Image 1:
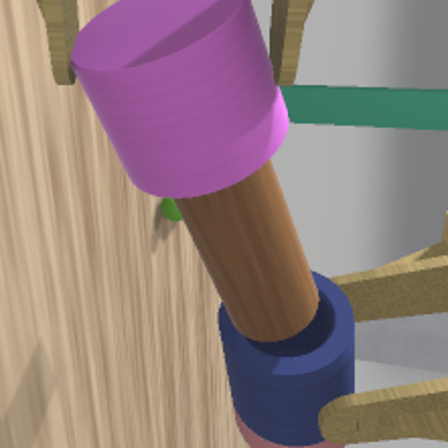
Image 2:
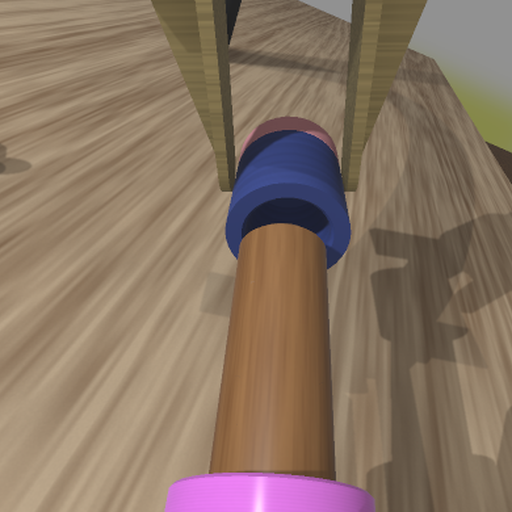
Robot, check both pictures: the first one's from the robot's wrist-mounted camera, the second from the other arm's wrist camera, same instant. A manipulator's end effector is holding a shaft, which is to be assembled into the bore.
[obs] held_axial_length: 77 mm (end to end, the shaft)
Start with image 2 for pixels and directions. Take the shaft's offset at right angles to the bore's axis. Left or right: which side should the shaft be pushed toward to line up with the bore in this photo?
right

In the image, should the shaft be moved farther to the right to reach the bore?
Yes

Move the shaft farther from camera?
No

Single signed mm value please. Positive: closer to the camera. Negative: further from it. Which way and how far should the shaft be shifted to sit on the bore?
1.7

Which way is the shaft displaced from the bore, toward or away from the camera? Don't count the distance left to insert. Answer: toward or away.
away

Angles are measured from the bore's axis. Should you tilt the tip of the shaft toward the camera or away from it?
away

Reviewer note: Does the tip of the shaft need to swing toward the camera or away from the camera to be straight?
The tip needs to swing 11° away from the camera.
